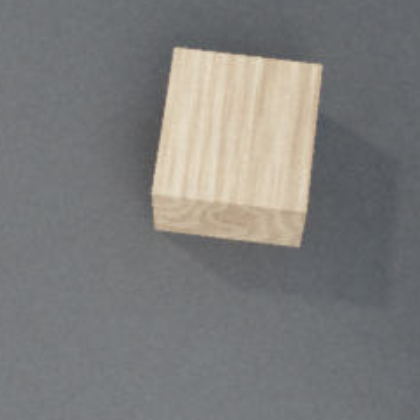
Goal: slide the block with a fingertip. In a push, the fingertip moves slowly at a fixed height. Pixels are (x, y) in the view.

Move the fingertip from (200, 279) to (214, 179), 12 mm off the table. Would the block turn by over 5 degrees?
Yes
